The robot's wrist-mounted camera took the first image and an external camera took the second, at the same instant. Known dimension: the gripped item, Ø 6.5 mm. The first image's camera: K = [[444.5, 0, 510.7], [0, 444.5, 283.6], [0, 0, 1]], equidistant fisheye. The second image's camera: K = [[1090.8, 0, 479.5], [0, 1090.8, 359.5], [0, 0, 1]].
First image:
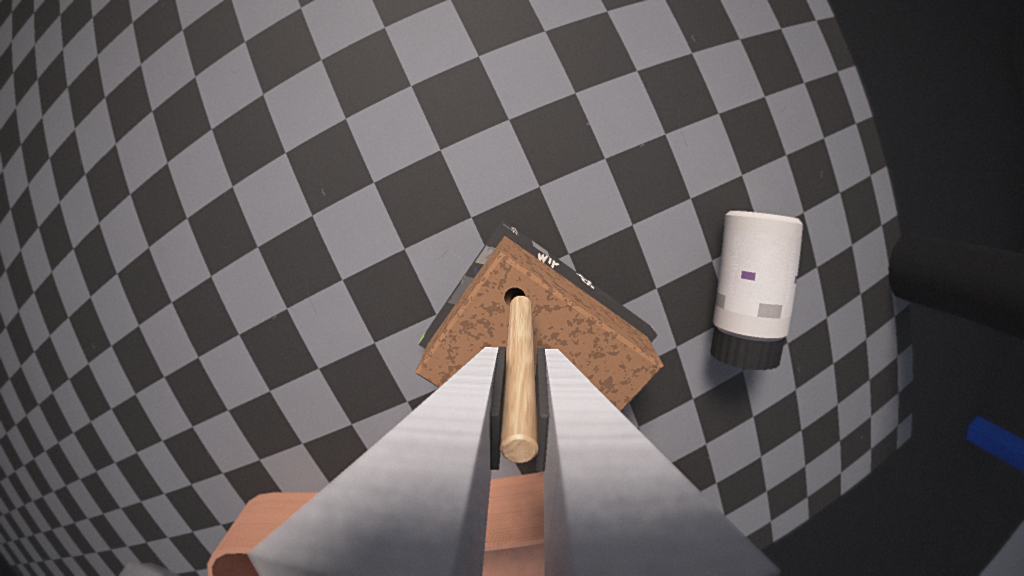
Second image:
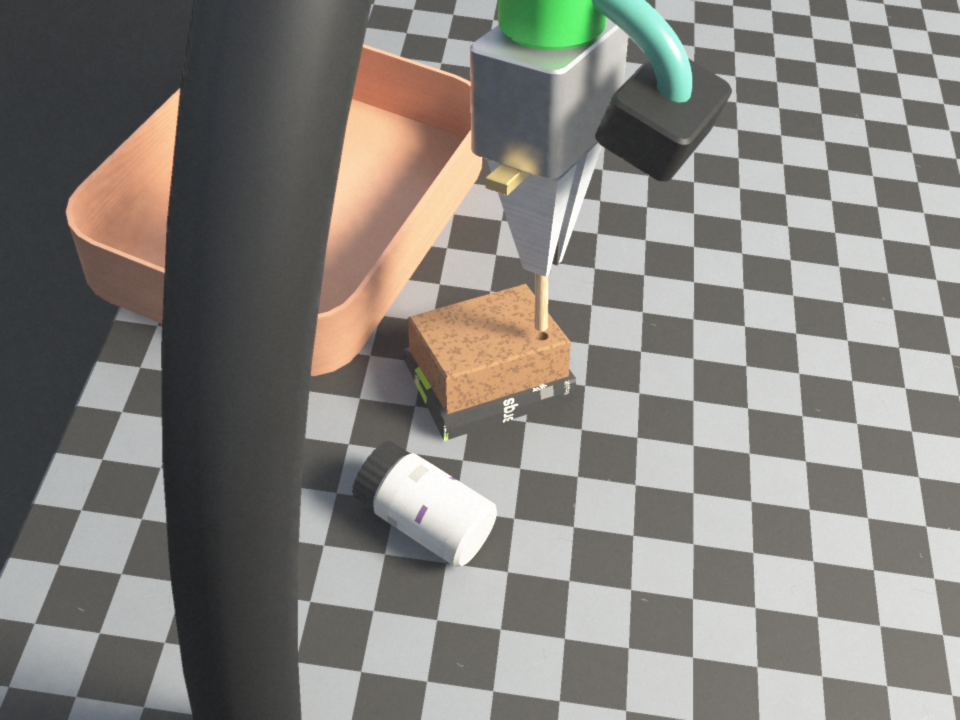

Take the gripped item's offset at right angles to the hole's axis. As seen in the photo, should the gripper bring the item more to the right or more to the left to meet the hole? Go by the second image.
It should bring it more to the right.
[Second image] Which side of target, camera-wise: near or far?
Near.
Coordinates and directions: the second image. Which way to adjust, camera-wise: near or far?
Far.
